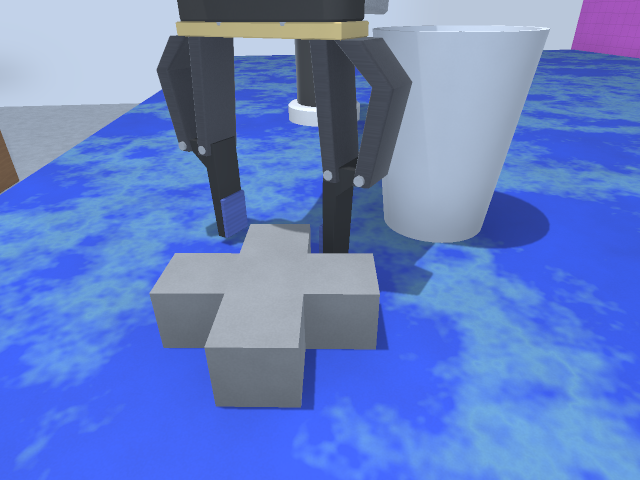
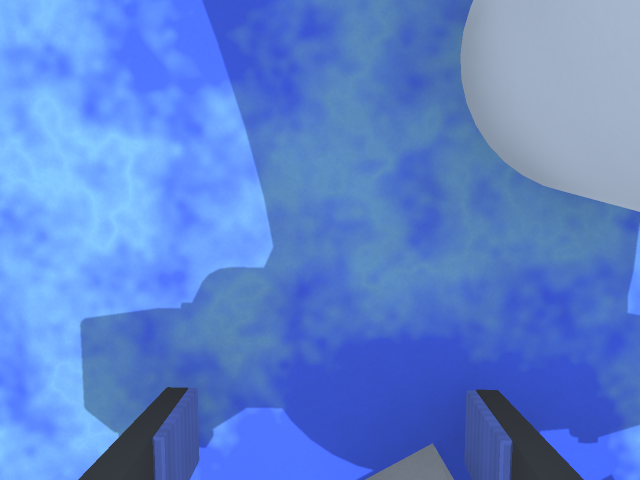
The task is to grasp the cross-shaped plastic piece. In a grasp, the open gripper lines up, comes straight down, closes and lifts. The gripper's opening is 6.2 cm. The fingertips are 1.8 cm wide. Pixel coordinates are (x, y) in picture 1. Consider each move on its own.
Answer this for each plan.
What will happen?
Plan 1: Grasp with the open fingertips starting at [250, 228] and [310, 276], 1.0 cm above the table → A finger hits the cross-shaped plastic piece on the way in.
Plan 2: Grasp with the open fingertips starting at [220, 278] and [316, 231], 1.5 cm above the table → A finger hits the cross-shaped plastic piece on the way in.
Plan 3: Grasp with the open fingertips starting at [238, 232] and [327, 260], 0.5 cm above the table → A finger catches its edge, and pushes it aside.
